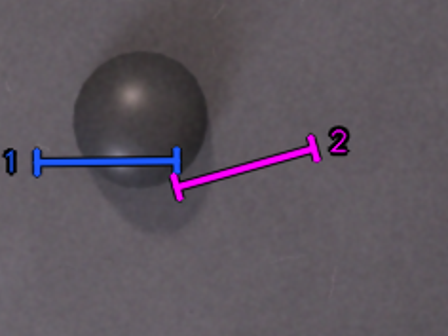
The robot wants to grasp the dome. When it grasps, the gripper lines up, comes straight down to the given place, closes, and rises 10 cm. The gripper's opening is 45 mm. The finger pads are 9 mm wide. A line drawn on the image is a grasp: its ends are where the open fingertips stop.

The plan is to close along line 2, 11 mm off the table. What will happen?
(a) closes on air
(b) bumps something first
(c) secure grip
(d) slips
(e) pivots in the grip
b
